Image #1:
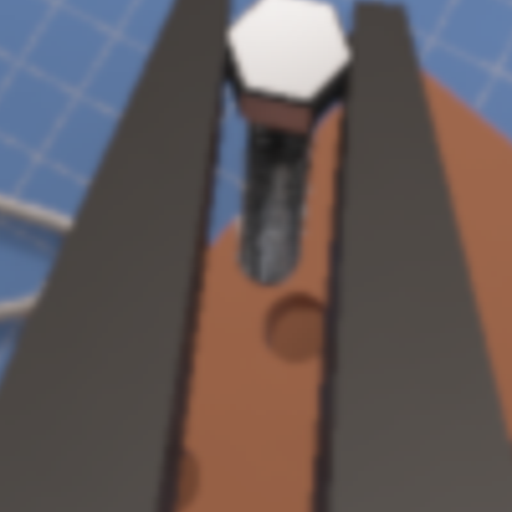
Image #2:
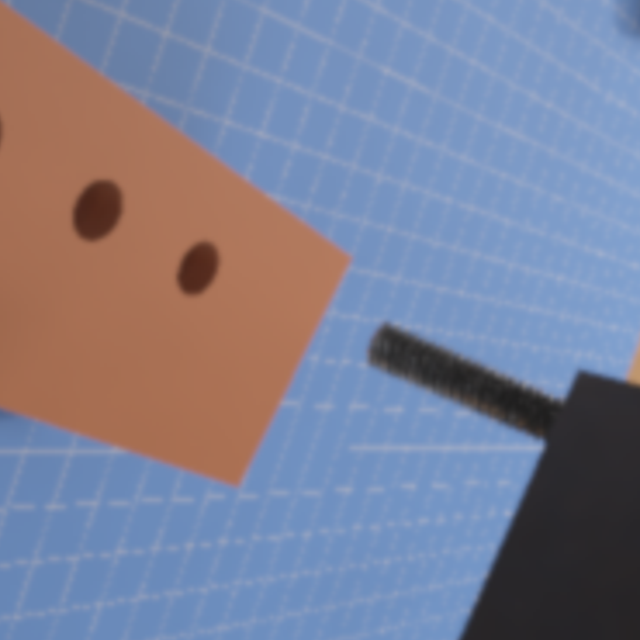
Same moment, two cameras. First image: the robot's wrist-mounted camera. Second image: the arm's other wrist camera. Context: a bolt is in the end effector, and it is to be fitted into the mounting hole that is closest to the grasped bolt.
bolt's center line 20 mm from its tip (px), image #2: [529, 410]
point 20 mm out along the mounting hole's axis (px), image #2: [323, 321]
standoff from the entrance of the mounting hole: 27.8 mm
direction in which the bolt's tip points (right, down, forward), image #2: [-0.91, -0.39, 0.17]
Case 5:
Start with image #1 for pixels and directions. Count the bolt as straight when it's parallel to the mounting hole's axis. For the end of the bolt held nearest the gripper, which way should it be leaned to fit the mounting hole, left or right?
left
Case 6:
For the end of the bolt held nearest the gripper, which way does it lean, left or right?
right
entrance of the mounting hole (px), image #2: [198, 268]
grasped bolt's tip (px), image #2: [377, 343]
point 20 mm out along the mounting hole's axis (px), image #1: [277, 281]
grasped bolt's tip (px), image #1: [268, 258]
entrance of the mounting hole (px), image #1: [297, 327]
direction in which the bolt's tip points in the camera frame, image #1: [-0.07, 0.62, 0.78]
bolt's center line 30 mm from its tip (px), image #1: [283, 105]
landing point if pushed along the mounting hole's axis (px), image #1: [297, 324]
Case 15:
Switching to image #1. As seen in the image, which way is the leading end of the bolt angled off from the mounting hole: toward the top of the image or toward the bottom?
bottom
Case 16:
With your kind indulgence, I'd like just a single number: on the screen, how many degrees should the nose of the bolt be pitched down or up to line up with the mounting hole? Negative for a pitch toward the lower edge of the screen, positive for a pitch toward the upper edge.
+9°
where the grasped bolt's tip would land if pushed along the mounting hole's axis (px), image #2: [200, 268]
